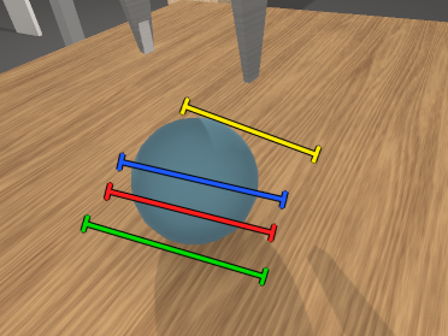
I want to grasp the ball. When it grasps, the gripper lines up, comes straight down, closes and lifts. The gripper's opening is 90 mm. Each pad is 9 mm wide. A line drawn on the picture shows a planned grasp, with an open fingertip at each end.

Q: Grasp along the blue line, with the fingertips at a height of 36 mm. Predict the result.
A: It's held firmly, and lifts cleanly.
